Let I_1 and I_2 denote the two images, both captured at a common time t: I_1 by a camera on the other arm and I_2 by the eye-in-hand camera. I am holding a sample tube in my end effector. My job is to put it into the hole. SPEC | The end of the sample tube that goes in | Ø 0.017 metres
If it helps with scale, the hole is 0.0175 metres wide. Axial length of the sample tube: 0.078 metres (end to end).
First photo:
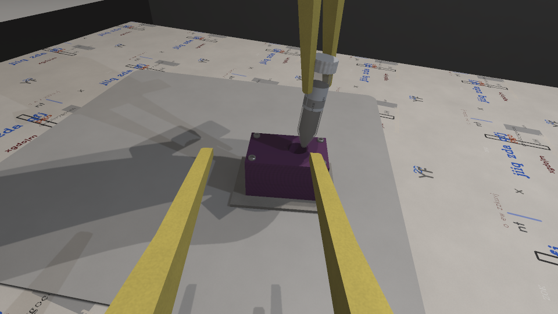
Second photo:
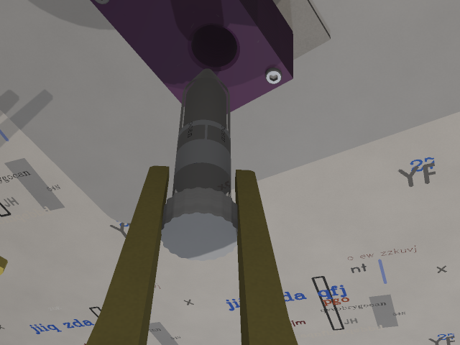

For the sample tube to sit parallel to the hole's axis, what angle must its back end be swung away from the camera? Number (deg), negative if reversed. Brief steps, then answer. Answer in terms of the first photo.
If it were straight, the sample tube would be seen about 54° from end-on
It's seen about 58° from end-on
Its back end leans 58 - 54 = 4° farther from the camera, so its tip points closer to the camera
Final answer: -4

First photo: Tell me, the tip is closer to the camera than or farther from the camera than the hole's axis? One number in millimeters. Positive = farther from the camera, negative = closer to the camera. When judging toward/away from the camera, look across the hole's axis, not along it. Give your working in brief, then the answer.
The first photo: tip at (303, 146), hole at (297, 147)
The second photo: tip at (207, 73), hole at (213, 48)
Let g be the gap along the axis, d the offset away from the first photo's camera, and s the offset to the right in the first photo
s ≈ 5.4 mm
In the first photo it looks 1.3 mm out along the axis: 0.81 g + 0.59 d - 0.01 s = 1.3
In the second photo it looks 9.5 mm out along the axis: 0.48 g - 0.62 d + 0.62 s = 9.5
Solving: g = 5.7 mm, d = -5.5 mm
Final answer: -5.5

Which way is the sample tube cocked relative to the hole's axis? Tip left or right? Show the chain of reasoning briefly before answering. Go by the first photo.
Tip at (303, 146)
50 mm back along its center line: (316, 93)
If it were straight, that would be at (310, 94)
The difference has a component of 5.9 px right
At about 1.3 px/mm, that's 5.9 / 1.3 = 4.5 mm
Its back end leans asin(4.5 / 50) = 5° that way, so its tip points left
Final answer: left
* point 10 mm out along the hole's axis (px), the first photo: (298, 138)
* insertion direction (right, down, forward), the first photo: [-0.05, 0.78, 0.62]
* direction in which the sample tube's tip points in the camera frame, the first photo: [-0.15, 0.80, 0.58]
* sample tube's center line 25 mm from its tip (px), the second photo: (205, 114)
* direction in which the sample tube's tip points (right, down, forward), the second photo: [-0.01, -0.72, 0.70]
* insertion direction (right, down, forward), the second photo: [0.09, -0.68, 0.73]
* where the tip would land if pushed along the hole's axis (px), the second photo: (209, 65)
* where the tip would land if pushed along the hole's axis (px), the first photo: (302, 151)

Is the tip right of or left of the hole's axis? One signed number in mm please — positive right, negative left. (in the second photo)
-0.1

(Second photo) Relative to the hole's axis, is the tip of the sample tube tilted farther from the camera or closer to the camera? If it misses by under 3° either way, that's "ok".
ok
